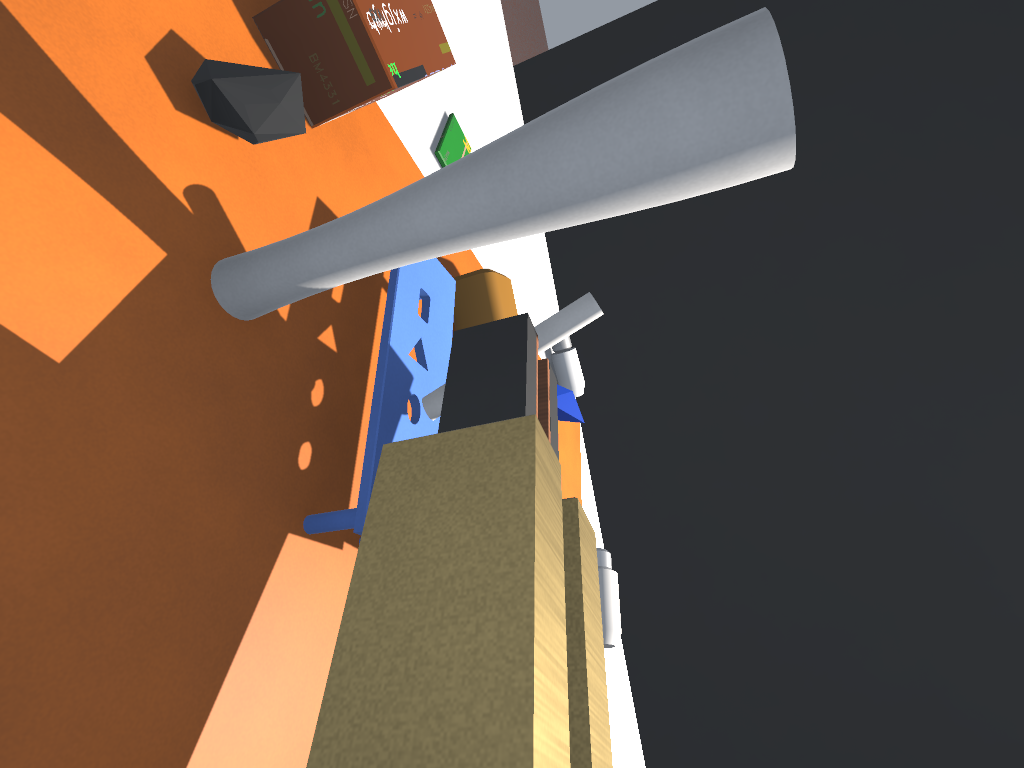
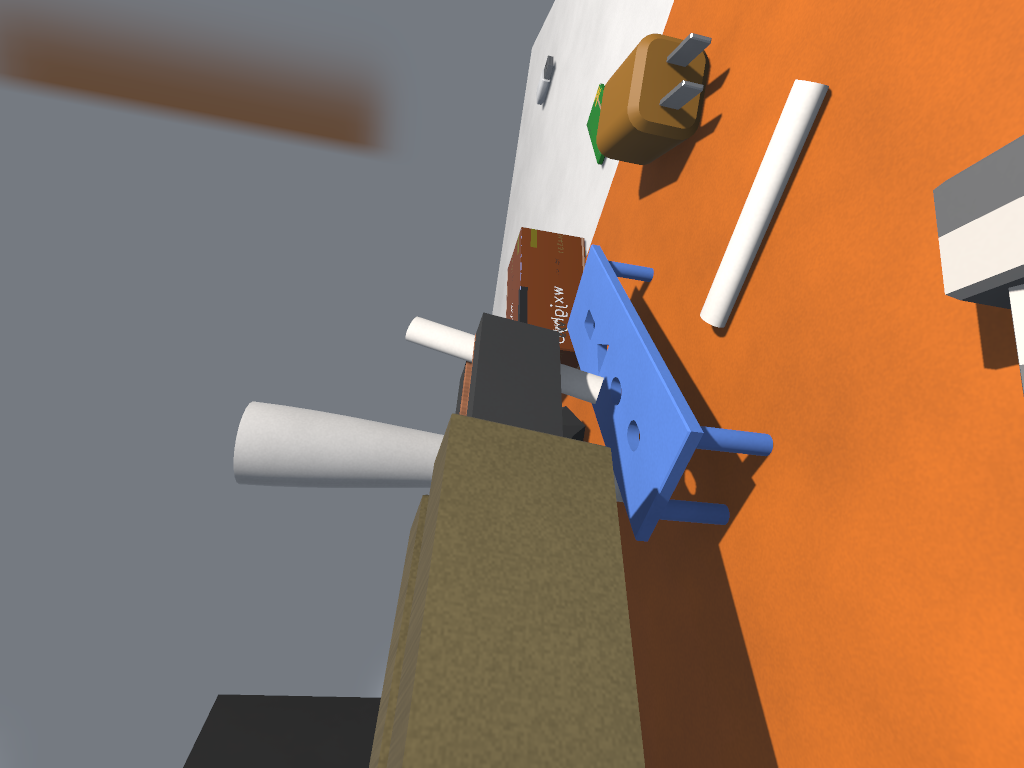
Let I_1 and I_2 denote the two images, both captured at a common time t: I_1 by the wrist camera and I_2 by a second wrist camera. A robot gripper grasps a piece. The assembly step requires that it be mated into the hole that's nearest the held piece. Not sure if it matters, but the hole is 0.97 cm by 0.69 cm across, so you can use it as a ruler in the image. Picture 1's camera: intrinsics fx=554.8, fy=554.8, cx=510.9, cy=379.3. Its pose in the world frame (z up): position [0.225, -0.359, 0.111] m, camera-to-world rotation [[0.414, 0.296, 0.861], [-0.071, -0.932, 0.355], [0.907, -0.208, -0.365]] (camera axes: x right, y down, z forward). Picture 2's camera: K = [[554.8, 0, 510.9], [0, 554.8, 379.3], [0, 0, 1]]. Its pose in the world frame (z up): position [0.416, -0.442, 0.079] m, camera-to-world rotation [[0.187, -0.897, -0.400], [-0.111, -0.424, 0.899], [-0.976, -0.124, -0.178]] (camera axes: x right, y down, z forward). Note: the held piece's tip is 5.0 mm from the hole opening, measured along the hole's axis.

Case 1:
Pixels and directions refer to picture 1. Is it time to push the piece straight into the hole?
Not yet. Tilt the piece's rear end 19 degrees toward the bottom of the picture and 11 degrees toward the viewer, pivoting on its tip. Twist it 14 degrees anticlockwise, as seen from its rear end. Shift the piece 0.8 mm toward the top of the picture. Then guide it straight in.
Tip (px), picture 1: (428, 408)
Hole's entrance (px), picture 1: (414, 409)
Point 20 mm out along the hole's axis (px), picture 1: (473, 395)
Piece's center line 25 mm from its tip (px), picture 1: (500, 363)
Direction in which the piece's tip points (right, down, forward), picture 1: [-0.84, 0.52, 0.16]
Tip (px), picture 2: (599, 390)
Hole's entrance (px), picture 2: (615, 391)
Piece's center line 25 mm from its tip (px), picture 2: (514, 362)
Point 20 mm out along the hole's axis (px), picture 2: (546, 382)
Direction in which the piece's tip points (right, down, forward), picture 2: [0.94, 0.32, -0.14]
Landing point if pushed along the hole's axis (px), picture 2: (616, 393)
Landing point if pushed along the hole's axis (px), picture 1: (413, 411)
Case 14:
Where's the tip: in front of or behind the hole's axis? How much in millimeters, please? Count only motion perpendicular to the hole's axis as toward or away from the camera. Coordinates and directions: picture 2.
0.8 mm in front
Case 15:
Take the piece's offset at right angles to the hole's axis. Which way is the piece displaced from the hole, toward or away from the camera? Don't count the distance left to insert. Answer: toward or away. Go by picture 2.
toward
